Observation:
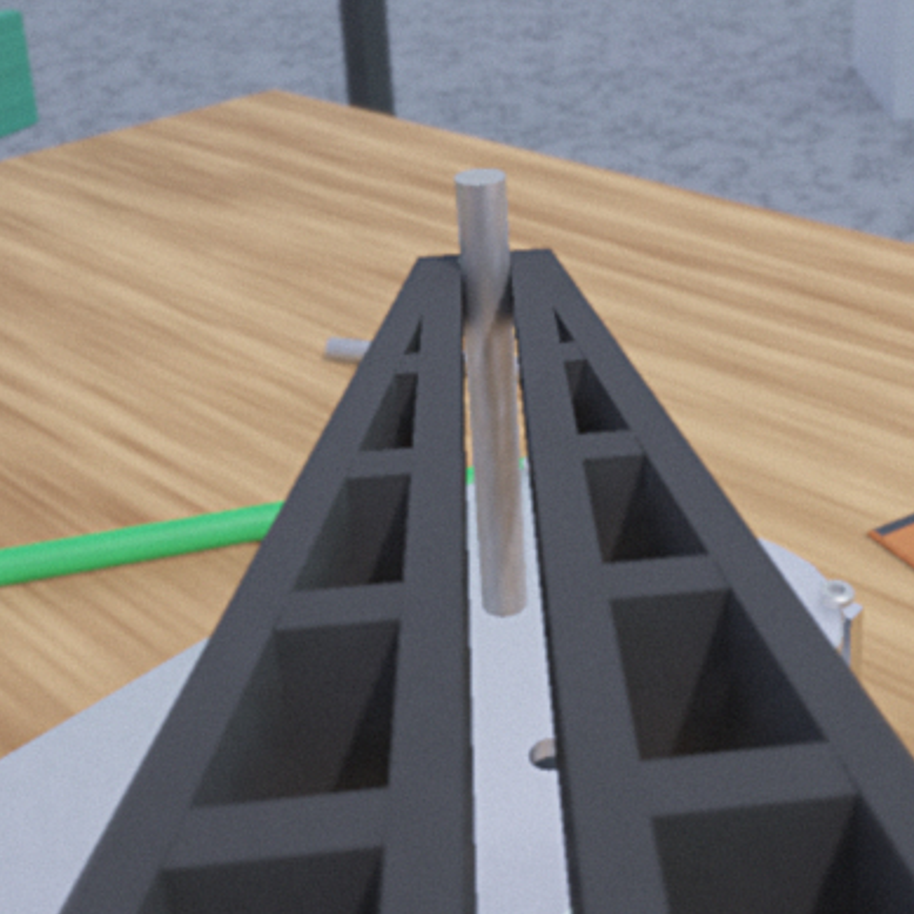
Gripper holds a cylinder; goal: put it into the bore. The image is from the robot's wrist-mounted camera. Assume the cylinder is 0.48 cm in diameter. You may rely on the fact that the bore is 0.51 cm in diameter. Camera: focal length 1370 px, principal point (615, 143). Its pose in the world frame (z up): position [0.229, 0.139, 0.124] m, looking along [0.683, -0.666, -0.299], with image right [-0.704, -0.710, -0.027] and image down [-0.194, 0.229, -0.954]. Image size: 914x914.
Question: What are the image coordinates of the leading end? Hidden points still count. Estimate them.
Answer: (504, 603)
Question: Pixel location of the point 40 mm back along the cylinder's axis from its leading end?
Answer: (484, 247)
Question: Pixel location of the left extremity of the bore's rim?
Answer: (528, 756)
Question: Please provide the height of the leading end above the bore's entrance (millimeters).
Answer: 19.4 mm
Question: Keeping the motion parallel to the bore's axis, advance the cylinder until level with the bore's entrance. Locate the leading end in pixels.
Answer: (513, 755)
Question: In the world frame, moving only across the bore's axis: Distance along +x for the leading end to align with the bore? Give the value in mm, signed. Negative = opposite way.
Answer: -2.9
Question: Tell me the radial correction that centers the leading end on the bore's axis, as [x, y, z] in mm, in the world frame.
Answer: [-2.9, -2.9, 0.0]
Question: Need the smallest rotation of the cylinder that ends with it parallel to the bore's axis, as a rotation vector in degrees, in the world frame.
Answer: [0, 0, 0]
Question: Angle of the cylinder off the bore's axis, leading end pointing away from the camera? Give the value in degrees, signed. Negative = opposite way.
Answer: 0
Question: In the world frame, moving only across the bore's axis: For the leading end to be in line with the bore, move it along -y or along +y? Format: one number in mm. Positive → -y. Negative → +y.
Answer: 2.9
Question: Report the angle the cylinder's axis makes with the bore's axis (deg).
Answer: 0°
